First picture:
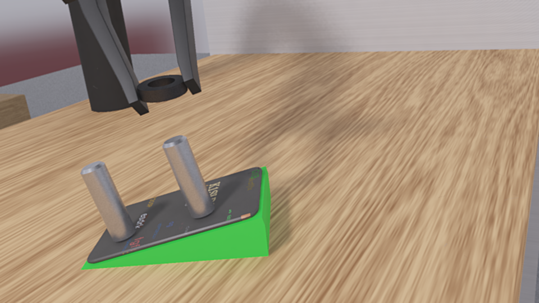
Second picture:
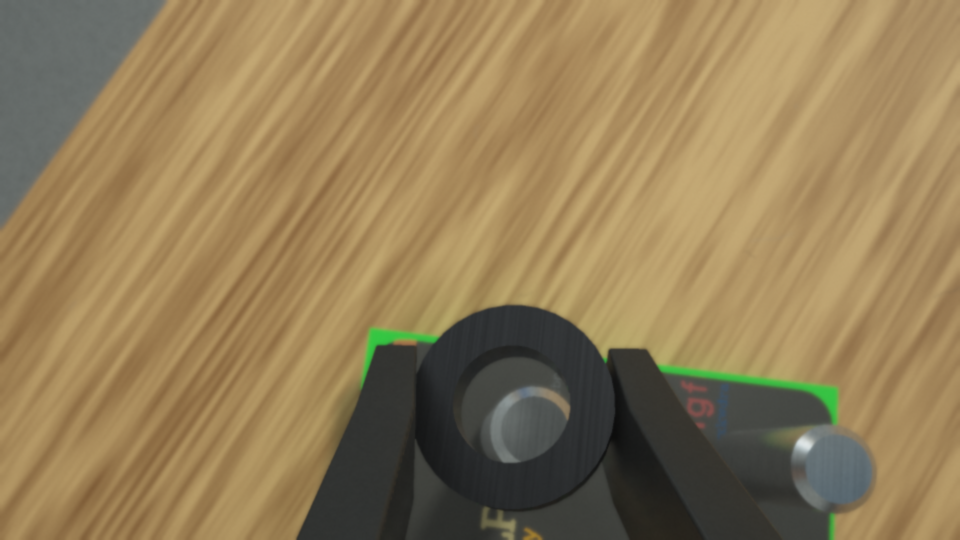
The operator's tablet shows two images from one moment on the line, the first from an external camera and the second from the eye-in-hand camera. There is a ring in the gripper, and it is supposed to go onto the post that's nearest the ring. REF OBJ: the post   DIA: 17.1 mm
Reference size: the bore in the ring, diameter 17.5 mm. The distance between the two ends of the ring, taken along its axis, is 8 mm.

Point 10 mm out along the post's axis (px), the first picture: (167,125)
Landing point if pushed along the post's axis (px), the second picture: (504,419)
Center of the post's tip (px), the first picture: (173,139)
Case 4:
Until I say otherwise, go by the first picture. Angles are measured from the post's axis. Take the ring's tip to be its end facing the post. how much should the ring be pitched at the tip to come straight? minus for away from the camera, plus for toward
+8.6°
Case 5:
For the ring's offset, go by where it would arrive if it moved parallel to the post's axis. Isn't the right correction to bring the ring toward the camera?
No
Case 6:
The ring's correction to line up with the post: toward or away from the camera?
Away
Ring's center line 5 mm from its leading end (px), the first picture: (162,86)
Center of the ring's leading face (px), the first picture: (164,94)
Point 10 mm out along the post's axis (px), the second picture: (540,428)
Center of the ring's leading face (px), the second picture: (516,411)
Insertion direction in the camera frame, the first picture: [0.32, 0.89, 0.31]
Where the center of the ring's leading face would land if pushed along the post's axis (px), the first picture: (181,137)
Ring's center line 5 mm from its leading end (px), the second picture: (513,405)
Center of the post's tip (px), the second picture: (535,430)
